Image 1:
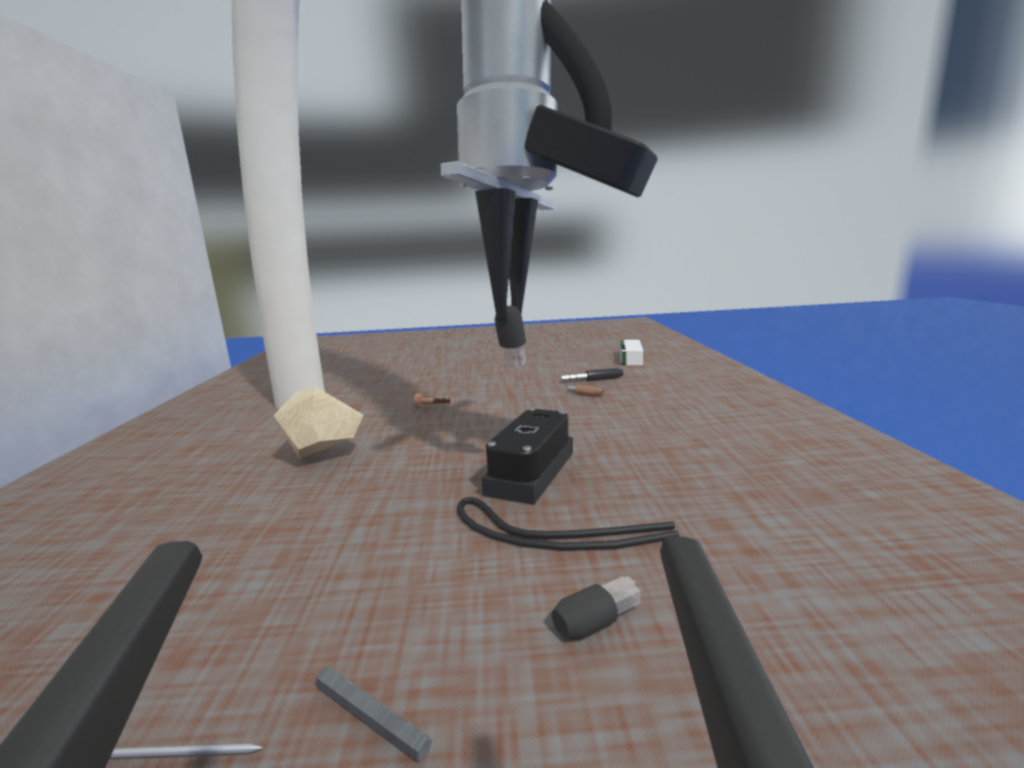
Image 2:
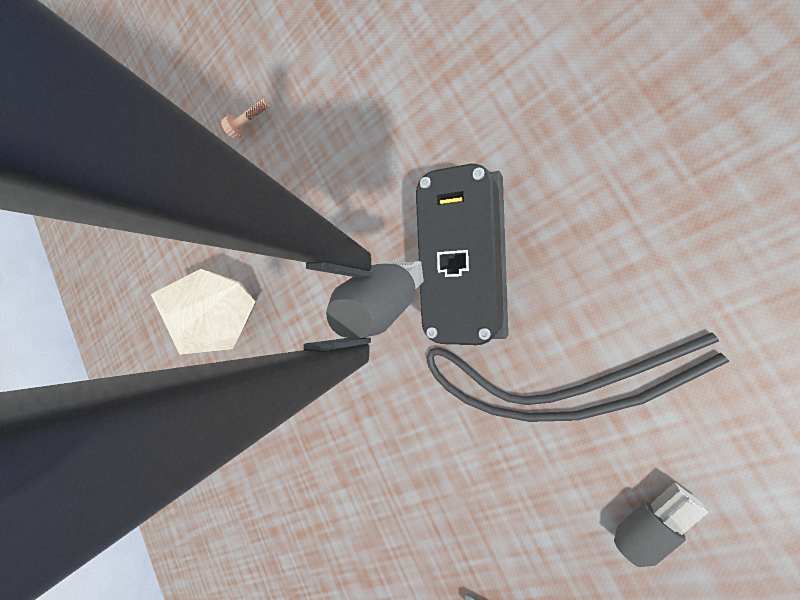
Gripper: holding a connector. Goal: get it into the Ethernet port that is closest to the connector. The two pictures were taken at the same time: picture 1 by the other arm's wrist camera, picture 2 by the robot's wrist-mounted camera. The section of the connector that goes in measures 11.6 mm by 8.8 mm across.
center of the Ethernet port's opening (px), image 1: (527, 429)
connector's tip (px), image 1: (516, 363)
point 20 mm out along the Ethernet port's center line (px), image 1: (525, 400)
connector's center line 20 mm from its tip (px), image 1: (511, 336)
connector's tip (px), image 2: (406, 271)
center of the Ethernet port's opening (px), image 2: (452, 261)
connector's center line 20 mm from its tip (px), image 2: (381, 292)
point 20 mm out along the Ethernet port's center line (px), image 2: (439, 260)
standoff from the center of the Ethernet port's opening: 46.4 mm
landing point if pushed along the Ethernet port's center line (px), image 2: (445, 271)
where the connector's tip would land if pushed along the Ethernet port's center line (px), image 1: (519, 430)

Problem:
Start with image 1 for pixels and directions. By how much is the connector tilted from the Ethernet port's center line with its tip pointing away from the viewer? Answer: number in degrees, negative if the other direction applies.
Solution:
15.6

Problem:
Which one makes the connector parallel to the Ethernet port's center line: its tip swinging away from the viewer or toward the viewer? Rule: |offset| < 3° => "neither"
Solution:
toward

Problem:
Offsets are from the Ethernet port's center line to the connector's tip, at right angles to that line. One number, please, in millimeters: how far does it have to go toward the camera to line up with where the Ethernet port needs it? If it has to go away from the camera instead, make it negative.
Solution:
-2.6 mm

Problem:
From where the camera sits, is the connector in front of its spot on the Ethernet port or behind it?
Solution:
in front

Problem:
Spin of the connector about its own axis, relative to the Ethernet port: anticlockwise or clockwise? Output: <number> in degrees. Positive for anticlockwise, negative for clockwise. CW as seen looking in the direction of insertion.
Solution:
-1.4

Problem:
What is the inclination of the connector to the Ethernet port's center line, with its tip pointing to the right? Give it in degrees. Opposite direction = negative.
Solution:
6.6

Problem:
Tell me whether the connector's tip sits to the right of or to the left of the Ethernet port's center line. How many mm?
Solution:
5.0 mm left

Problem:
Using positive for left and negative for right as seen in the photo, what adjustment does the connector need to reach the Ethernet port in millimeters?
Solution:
-5.0 mm
